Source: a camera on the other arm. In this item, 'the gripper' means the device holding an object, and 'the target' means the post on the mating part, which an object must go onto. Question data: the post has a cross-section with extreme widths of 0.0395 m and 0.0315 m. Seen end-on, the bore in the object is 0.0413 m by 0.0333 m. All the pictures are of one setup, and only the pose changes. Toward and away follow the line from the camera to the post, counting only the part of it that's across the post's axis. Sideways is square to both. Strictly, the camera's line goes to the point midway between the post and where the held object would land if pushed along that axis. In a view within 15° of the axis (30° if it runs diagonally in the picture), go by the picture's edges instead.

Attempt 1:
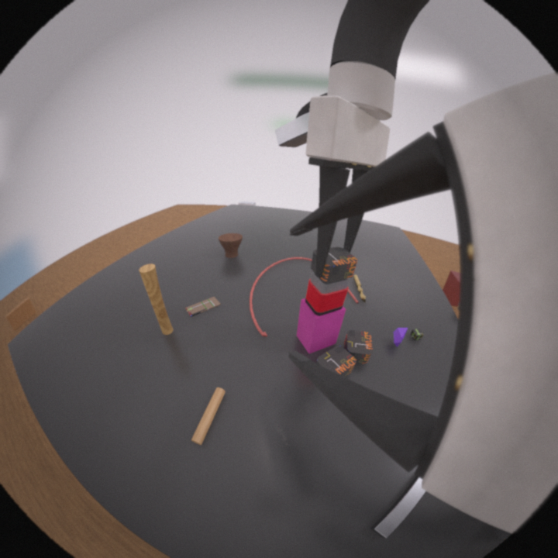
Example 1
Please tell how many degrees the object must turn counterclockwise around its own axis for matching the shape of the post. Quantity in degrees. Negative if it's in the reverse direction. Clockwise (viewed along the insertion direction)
0
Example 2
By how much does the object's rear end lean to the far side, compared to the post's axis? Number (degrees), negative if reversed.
0
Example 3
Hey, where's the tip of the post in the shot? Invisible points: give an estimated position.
[331, 274]

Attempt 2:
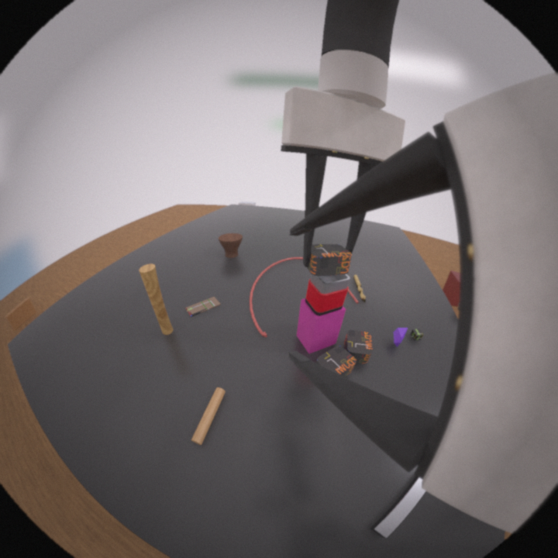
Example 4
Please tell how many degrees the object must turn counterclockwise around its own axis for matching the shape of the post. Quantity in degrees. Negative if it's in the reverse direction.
13
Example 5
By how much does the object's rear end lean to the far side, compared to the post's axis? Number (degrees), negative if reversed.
5
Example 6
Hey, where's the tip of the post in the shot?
[331, 274]

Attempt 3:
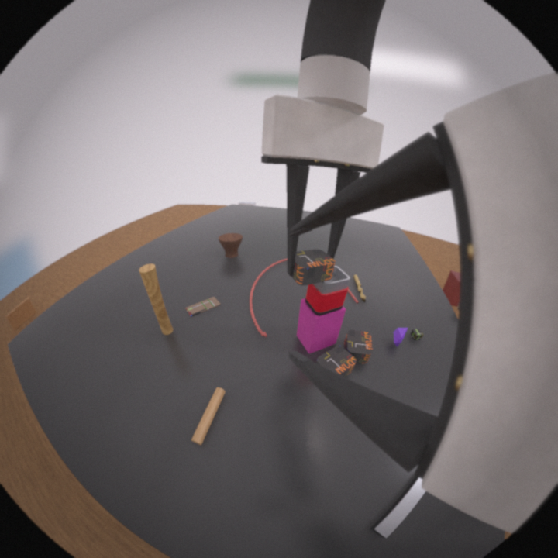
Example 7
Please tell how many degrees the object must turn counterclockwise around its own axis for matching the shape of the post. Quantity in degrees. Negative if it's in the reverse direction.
0
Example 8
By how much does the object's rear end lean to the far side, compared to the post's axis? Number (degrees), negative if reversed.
2
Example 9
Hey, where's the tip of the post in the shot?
[331, 274]

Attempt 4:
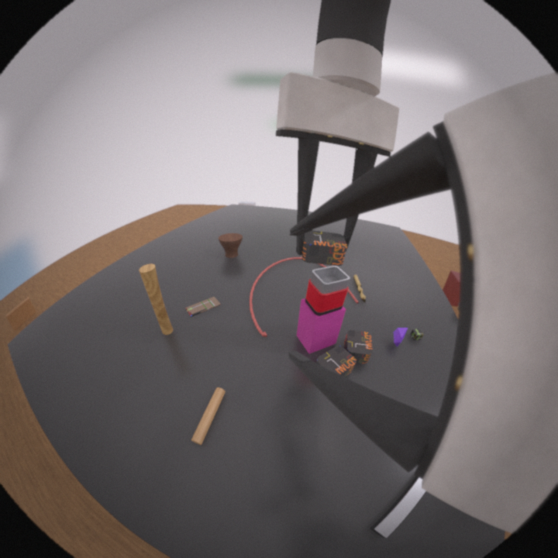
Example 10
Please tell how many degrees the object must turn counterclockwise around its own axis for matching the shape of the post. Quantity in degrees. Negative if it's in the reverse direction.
30
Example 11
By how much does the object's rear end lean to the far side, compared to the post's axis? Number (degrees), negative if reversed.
-1
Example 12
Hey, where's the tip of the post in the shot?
[331, 274]

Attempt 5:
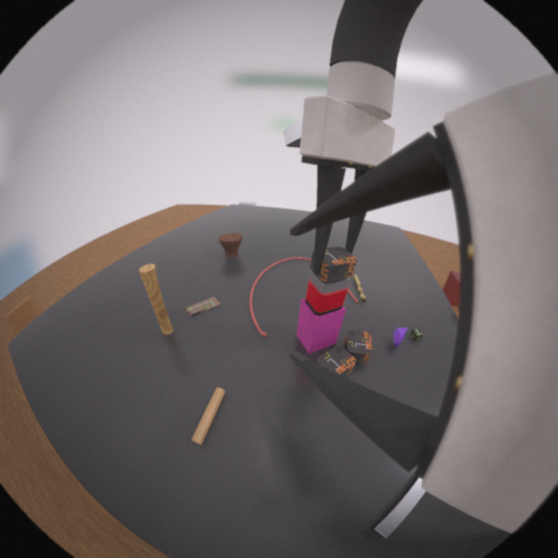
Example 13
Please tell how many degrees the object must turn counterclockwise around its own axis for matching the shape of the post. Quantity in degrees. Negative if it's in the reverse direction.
0
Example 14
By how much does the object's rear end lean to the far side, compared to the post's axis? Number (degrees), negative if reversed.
0
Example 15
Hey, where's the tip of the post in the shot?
[331, 274]

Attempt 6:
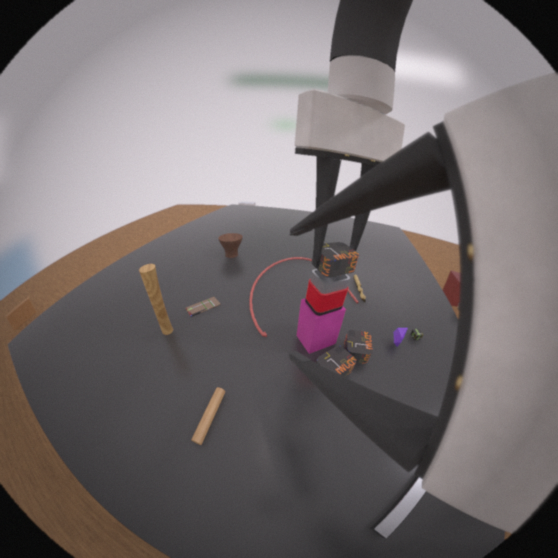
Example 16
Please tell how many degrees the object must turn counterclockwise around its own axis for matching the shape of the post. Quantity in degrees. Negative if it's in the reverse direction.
0
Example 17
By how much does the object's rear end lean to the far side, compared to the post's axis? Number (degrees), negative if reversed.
0
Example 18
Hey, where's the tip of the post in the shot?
[331, 274]

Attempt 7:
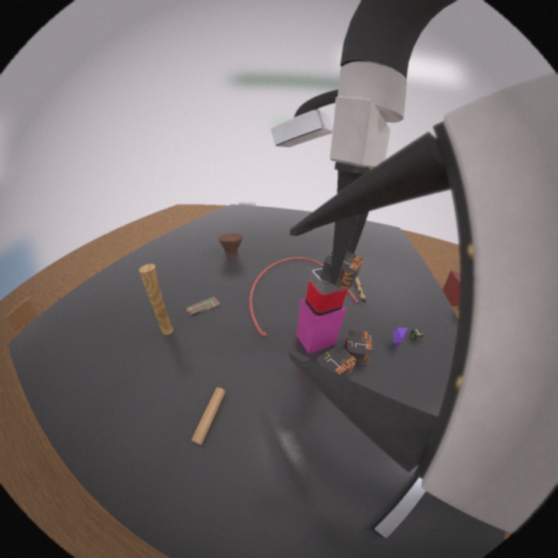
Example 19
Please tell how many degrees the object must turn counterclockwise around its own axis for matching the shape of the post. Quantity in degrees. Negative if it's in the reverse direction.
-32
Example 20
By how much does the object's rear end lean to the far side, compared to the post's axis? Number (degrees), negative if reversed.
0
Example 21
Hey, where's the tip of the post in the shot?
[331, 274]

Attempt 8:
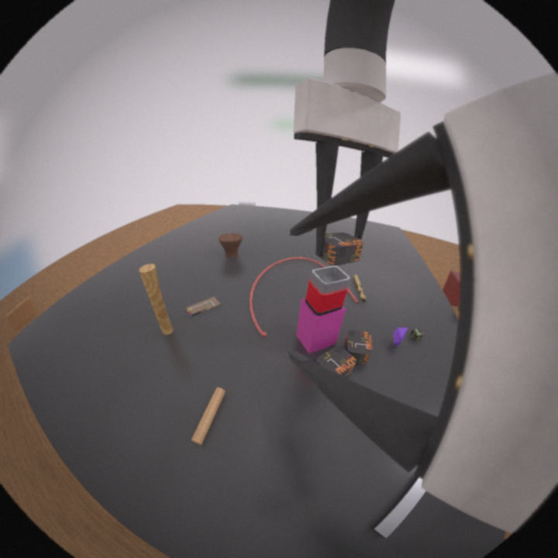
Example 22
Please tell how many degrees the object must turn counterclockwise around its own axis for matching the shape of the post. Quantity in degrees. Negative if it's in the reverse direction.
-2
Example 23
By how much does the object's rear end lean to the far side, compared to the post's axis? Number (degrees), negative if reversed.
3
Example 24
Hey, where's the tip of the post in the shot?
[331, 274]
